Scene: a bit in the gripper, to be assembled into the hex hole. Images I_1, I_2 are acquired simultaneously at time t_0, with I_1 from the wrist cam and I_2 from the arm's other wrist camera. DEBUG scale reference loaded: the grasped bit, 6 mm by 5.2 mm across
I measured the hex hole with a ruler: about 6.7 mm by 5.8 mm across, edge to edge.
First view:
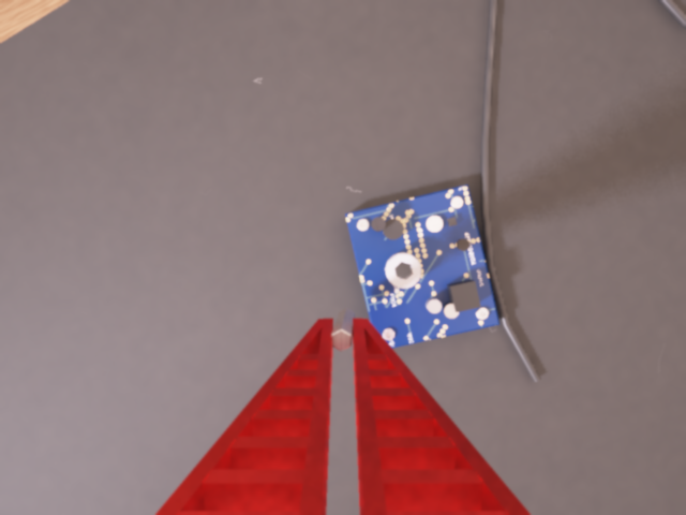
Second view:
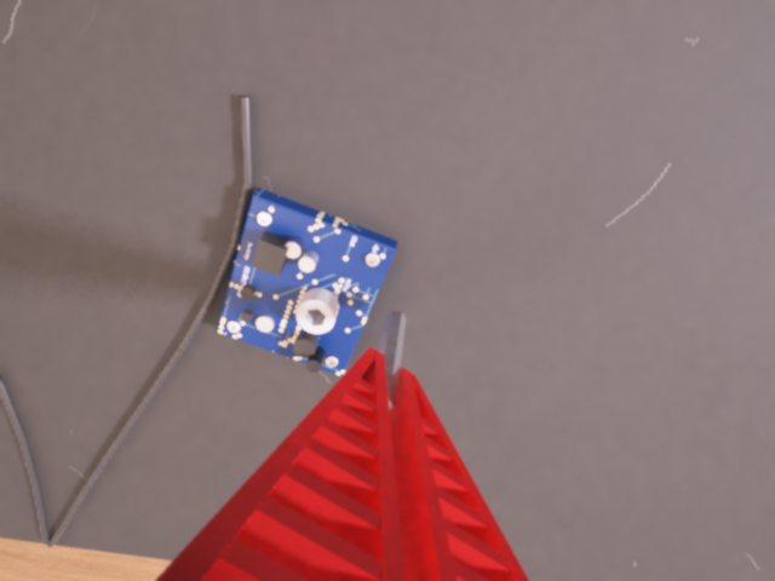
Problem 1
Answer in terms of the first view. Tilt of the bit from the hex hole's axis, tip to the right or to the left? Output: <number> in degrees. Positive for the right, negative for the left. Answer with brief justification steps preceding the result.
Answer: Tip at (346, 316)
30 mm back along its center line: (343, 332)
If it were straight, that would be at (341, 332)
The difference has a component of 1.2 px to the right
At about 3.49 px/mm, that's 1.2 / 3.49 = 0.3 mm
Its rear end leans asin(0.3 / 30) = 1° that way, so its tip points to the left
Answer: -1

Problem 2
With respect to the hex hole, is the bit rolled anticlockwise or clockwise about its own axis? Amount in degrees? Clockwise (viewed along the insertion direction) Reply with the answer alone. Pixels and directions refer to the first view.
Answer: Clockwise, 14 deg

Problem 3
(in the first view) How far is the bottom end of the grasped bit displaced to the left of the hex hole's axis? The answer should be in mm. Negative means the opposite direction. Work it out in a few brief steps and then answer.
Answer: Tip at (346, 316), hex hole at (403, 271)
Gap along the axis ≈ 1.1 mm
Pushed straight in, it lands at (346, 315)
Its miss has a component of 56.9 px to the left
Scale that way ≈ 2.87 px/mm
Offset = 56.9 / 2.87 = 19.8 mm
Answer: +19.8

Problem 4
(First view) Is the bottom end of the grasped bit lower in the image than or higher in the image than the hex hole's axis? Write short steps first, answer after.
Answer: Tip at (346, 316), hex hole at (403, 271)
Gap along the axis ≈ 1.1 mm
Pushed straight in, it lands at (346, 315)
Its miss has a component of 44.9 px toward the bottom of the picture
Scale that way ≈ 2.86 px/mm
Offset = 44.9 / 2.86 = 15.7 mm
Answer: Lower
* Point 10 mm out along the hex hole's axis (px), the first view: (406, 273)
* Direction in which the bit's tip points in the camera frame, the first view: [0.04, -0.03, 1.00]
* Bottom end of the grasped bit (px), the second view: (396, 317)
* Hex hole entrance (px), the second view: (315, 317)
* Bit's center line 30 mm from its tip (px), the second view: (386, 376)
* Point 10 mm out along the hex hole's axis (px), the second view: (308, 335)
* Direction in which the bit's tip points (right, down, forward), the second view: [0.09, -0.46, 0.88]
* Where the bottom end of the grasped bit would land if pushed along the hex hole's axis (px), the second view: (396, 315)

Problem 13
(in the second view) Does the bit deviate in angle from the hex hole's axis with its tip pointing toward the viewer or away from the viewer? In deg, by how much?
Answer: 0 deg

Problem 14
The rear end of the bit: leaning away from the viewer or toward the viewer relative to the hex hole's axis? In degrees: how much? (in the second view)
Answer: 0 deg
